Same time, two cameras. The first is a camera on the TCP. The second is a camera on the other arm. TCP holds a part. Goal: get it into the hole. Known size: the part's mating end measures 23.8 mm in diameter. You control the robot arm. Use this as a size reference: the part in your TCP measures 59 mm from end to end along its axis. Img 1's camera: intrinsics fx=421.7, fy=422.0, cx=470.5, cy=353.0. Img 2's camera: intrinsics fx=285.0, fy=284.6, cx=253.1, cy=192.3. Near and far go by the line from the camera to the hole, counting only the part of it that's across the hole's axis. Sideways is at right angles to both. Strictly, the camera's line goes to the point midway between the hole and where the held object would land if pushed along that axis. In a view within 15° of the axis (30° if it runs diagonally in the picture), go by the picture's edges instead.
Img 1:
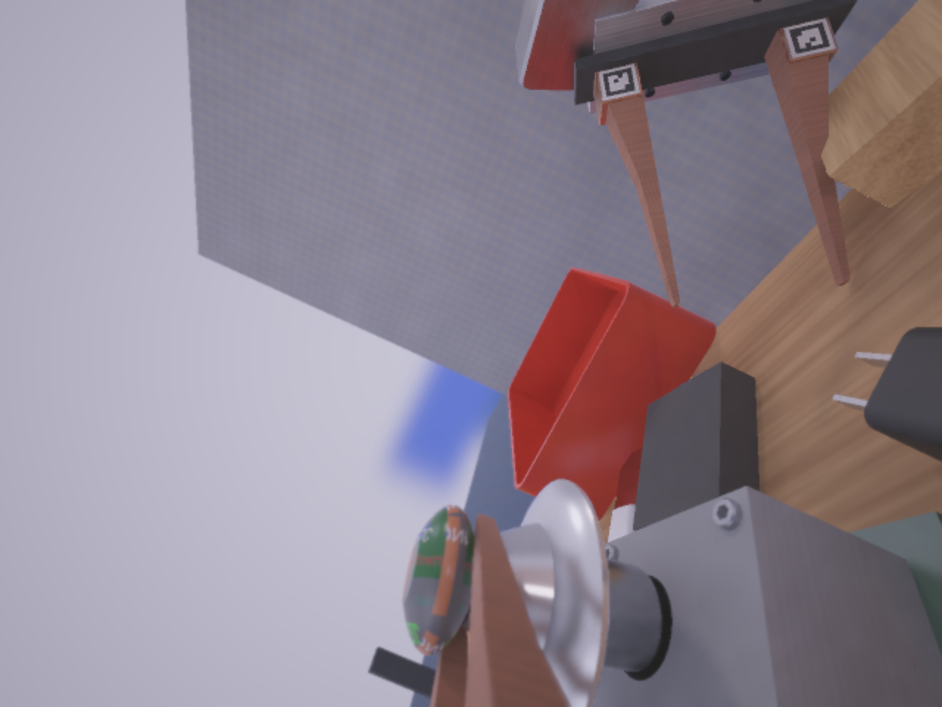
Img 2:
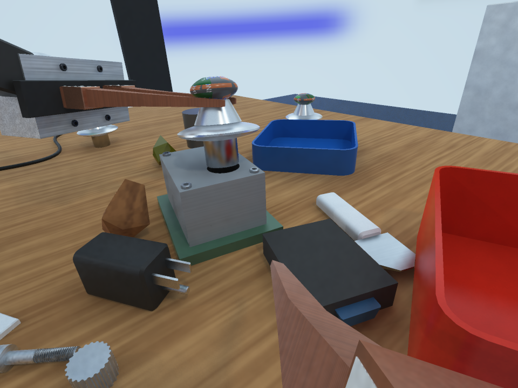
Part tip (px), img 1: [633, 615]
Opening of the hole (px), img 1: [641, 624]
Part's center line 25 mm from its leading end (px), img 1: [543, 596]
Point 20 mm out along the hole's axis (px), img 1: [571, 594]
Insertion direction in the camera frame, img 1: [0.91, 0.42, 0.05]
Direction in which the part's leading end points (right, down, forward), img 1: [0.95, 0.27, 0.12]
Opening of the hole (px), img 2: [223, 166]
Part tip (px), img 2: [223, 164]
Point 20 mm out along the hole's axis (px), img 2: [220, 140]
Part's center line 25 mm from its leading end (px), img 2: [218, 129]
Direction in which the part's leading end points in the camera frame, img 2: [0.08, 0.95, 0.30]
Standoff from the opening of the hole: 2.4 mm
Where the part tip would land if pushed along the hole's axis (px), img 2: [223, 167]
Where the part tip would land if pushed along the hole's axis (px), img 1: [642, 619]

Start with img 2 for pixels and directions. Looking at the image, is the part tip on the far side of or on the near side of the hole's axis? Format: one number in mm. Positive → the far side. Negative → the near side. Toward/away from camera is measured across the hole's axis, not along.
-1.3

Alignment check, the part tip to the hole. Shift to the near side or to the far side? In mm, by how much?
Far side, 1.3 mm

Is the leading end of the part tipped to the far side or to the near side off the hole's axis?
Near side

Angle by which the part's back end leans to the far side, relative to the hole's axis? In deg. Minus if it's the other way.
+10
